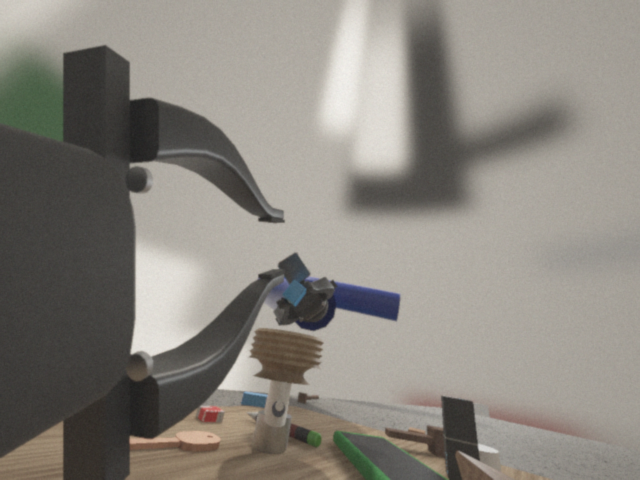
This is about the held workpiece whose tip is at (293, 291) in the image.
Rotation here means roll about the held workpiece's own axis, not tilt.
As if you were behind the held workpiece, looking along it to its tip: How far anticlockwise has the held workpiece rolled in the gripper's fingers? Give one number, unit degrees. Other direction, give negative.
-19.4
